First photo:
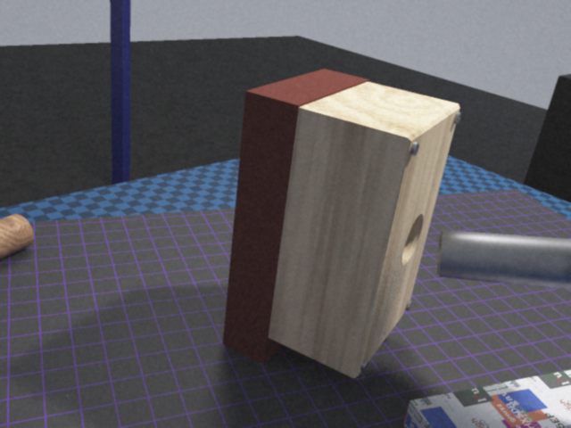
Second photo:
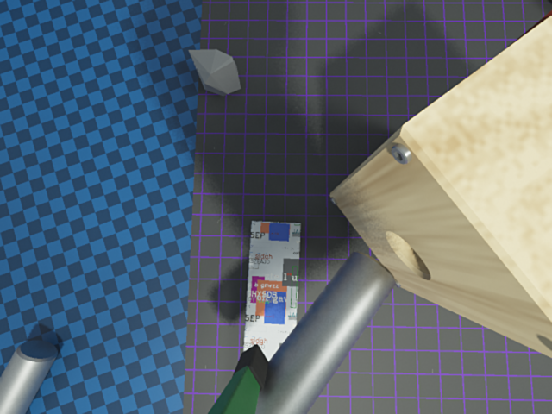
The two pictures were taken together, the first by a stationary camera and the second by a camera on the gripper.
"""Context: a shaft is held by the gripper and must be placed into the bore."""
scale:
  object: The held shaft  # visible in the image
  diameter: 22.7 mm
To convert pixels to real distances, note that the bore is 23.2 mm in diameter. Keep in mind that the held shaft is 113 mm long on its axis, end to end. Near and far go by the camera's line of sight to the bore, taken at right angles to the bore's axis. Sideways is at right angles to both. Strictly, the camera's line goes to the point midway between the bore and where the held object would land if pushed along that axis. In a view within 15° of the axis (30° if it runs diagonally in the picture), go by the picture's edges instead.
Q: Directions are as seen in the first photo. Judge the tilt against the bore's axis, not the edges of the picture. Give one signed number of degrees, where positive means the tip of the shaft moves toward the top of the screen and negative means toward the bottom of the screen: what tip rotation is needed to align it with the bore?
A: 15
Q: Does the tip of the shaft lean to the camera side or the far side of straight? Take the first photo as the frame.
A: It leans to the camera side, by 6°.
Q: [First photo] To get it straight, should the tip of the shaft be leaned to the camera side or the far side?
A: Lean it 6° to the far side.
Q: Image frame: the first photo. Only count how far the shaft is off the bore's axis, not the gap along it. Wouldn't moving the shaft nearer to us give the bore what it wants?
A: No
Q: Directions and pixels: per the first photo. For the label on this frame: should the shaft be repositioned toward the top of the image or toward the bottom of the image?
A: Top
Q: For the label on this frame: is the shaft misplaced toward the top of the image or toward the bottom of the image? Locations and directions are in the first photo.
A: Bottom
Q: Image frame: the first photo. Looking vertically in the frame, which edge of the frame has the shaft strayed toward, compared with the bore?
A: The bottom edge
